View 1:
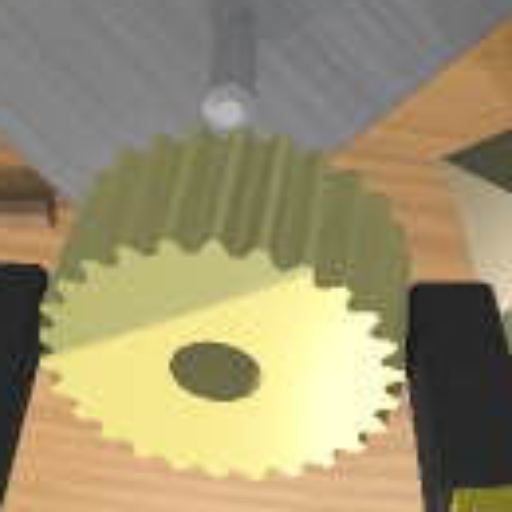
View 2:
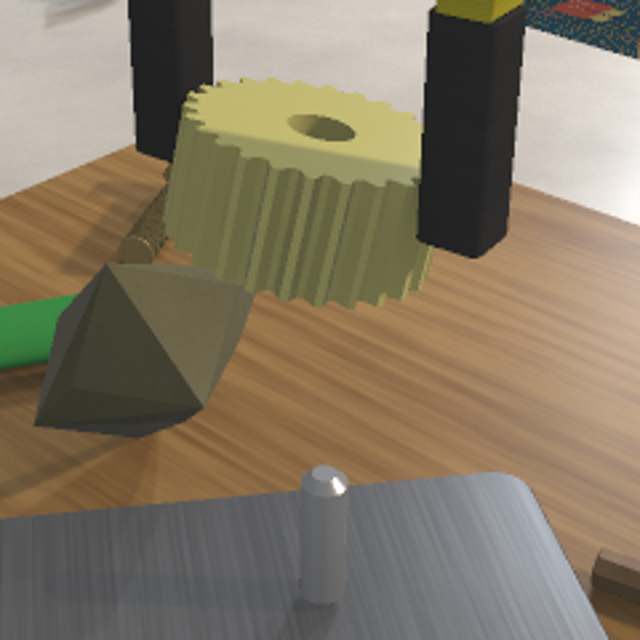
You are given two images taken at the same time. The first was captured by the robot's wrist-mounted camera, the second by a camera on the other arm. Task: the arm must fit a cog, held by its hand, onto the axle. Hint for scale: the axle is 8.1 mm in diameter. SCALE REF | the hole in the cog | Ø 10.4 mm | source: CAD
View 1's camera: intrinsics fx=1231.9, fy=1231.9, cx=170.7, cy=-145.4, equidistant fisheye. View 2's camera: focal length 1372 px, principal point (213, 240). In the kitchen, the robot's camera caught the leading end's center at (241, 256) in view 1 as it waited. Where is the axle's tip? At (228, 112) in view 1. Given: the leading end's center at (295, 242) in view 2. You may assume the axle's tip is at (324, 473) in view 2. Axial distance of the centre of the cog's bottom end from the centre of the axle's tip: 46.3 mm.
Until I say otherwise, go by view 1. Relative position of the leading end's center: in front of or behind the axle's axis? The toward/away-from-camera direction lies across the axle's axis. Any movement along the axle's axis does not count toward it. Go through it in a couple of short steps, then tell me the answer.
View 1: leading end at (241, 256), axle at (228, 112)
View 2: leading end at (295, 242), axle at (324, 473)
Let g be the gap along the axis, d the offset away from view 1's camera, and s the offset to the right in view 1
s ≈ 2.7 mm
In view 1 it looks 17.5 mm out along the axis: 0.48 g + 0.87 d - 0.01 s = 17.5
In view 2 it looks 34.6 mm out along the axis: 0.79 g + 0.52 d + 0.33 s = 34.6
Solving: g = 46.2 mm, d = -5.3 mm
So: in front
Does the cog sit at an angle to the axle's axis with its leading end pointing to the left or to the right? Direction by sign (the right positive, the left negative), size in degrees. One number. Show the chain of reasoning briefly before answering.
Leading end at (241, 256)
10 mm back along its center line: (228, 315)
If it were straight, that would be at (239, 305)
The difference has a component of 10.5 px to the left
At about 8.74 px/mm, that's 10.5 / 8.74 = 1.2 mm
Its back end leans asin(1.2 / 10) = 7° that way, so its leading end points to the right
So: 7
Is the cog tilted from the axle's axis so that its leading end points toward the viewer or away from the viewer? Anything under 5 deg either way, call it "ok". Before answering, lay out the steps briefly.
If it were straight, the cog would be seen about 36° from end-on
It's seen about 45° from end-on
Its back end leans 45 - 36 = 9° away from the viewer, so its leading end points toward the viewer
So: toward
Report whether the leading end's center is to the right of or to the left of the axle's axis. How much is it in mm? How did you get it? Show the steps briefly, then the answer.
Leading end at (241, 256), axle at (228, 112)
Gap along the axis ≈ 46.3 mm
Pushed straight on, it lands at (247, 81)
Its miss has a component of 17.1 px to the right
Scale that way ≈ 6.44 px/mm
Offset = 17.1 / 6.44 = 2.7 mm
So: right, 2.7 mm
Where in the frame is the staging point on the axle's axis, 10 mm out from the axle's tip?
(226, 144)
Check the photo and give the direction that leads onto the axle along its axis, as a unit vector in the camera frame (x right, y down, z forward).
[0.07, -0.29, 0.95]
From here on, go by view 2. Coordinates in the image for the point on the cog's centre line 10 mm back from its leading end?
(308, 182)
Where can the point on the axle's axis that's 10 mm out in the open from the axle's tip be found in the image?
(325, 425)
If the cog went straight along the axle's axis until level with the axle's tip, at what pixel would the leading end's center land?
(292, 484)
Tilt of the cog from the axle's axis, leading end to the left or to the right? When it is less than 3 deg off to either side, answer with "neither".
left
